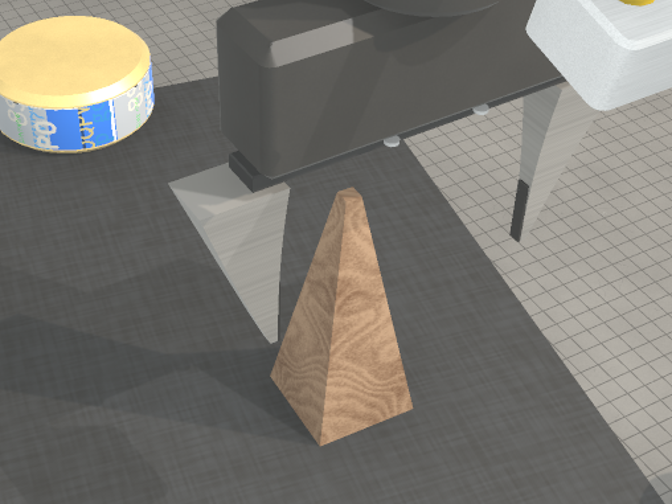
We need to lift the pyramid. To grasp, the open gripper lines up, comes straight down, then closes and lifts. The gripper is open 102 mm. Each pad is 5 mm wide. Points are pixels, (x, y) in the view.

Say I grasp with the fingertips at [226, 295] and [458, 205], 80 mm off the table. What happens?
It's held firmly, and lifts cleanly.
